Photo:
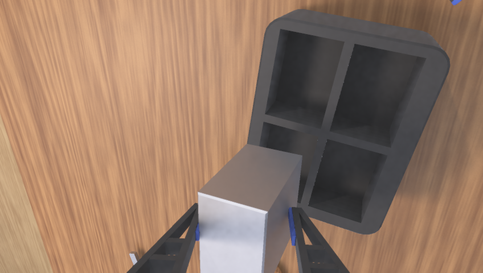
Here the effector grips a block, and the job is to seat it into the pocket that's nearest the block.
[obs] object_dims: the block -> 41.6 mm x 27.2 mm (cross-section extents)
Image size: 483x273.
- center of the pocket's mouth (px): x=282, y=164
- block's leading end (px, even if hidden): x=271, y=186
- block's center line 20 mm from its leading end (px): x=256, y=209
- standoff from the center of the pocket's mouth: 26 mm
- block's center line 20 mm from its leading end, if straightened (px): x=259, y=211
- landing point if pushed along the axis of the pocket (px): x=283, y=162

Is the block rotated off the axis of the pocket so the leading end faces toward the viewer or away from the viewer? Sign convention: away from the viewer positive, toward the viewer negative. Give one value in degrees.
+1

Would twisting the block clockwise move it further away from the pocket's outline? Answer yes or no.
No

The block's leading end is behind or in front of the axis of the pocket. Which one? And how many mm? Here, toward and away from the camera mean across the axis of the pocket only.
1 mm in front

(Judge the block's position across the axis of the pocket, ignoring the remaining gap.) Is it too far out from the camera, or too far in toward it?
Too far in toward the camera, 1 mm.

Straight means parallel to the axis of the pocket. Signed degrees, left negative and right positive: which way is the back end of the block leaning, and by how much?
-5°

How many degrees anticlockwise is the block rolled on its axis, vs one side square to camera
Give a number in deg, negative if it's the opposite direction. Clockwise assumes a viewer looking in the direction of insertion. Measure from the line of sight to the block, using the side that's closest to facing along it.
+25
